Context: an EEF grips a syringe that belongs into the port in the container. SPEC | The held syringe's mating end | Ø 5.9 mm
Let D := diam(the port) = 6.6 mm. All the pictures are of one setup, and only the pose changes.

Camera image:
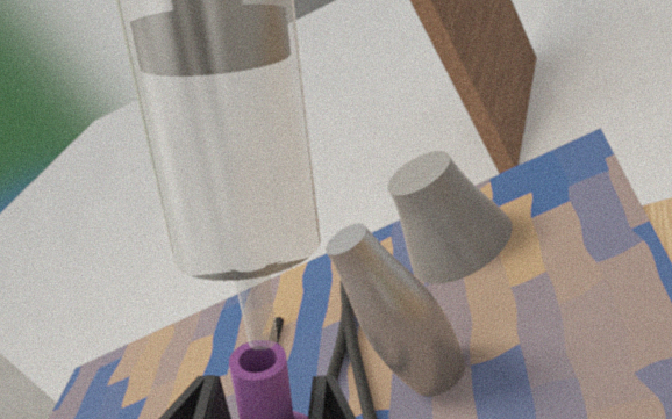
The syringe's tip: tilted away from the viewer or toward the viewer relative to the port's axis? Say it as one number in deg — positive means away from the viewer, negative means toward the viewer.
-11
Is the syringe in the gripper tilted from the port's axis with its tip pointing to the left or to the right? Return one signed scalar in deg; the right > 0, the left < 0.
1
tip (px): [263, 341]
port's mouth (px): [257, 359]
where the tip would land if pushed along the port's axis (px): [265, 357]

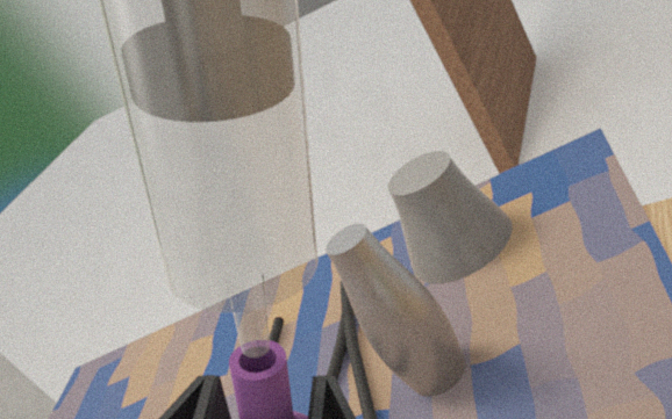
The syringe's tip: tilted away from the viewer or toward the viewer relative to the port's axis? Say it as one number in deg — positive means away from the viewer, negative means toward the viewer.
0
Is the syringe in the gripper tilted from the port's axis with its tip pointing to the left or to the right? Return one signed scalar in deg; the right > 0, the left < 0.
0
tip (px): [255, 347]
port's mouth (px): [257, 359]
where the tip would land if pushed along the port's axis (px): [257, 359]

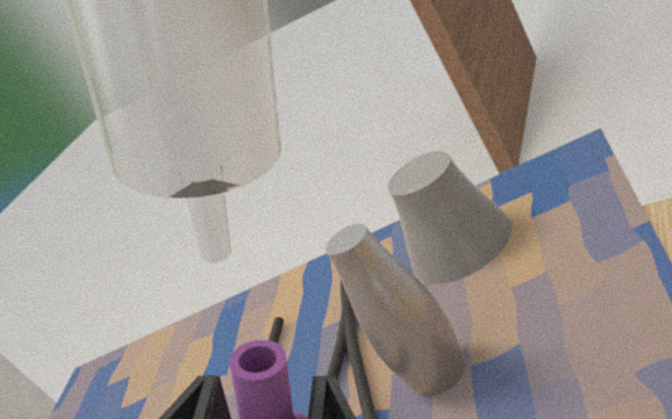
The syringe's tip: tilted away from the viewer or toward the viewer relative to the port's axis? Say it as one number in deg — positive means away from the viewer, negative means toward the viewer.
2
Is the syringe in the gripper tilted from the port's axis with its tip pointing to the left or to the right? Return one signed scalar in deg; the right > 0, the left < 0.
0
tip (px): [216, 253]
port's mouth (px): [257, 359]
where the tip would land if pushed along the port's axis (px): [234, 355]

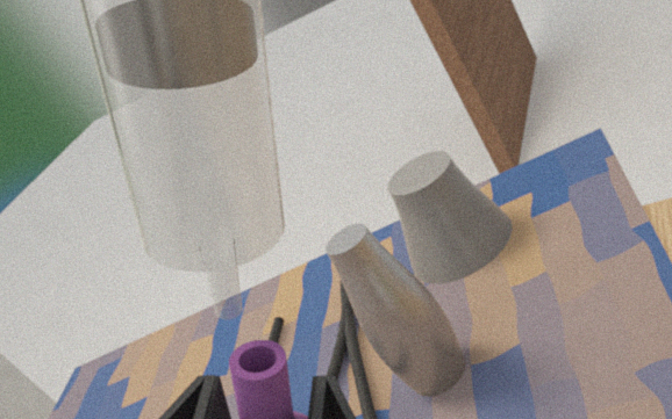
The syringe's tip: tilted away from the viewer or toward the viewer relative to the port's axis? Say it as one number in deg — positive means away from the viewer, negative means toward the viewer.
0
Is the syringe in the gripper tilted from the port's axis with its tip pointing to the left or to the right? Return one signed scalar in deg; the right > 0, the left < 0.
0
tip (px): [229, 311]
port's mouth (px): [257, 359]
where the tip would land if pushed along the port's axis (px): [231, 322]

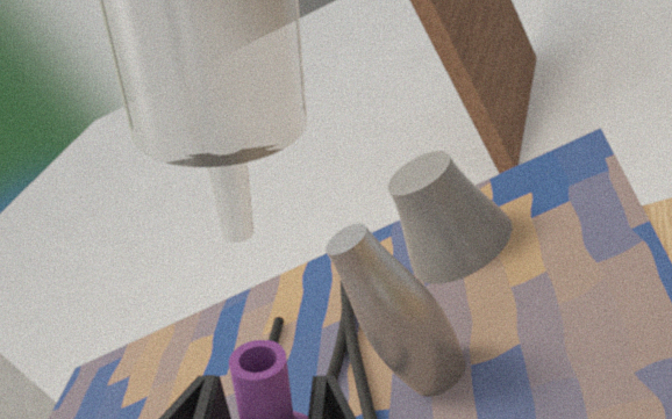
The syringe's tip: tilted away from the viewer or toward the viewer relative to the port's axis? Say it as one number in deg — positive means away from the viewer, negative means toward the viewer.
0
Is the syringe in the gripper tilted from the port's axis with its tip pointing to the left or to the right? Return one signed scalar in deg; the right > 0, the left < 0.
0
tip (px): [238, 233]
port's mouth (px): [257, 359]
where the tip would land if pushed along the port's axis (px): [258, 360]
